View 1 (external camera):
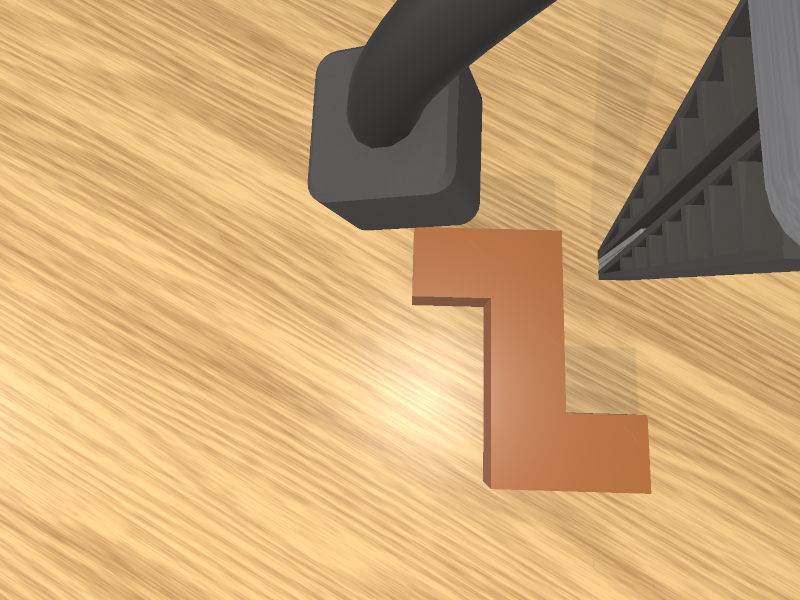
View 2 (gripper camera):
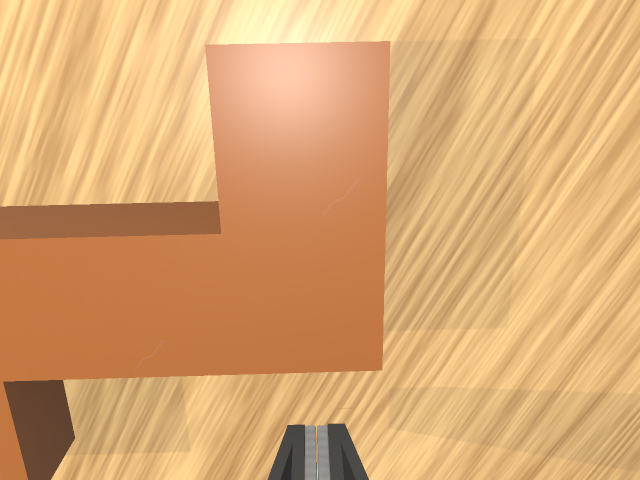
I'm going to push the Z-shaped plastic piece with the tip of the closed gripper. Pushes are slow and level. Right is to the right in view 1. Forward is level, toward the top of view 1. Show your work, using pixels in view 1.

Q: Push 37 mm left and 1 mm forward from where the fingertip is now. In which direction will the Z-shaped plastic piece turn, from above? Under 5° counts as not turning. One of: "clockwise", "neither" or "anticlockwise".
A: Center of mass: (522, 356)
Path: (611, 265) to (515, 263)
Looking along the push, its line passes 36 mm right of the center of mass.
Pushing on the right turns it counterclockwise.
Answer: anticlockwise
